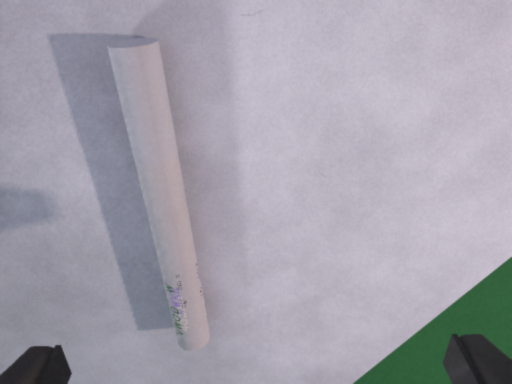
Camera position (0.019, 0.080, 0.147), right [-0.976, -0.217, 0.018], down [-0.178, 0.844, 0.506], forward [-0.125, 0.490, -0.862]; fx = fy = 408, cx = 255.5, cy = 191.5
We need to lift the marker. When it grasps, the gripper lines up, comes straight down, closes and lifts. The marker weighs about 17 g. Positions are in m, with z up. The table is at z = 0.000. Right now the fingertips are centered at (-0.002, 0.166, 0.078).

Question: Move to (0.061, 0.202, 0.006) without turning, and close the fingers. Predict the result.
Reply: It's held firmly, and lifts cleanly.
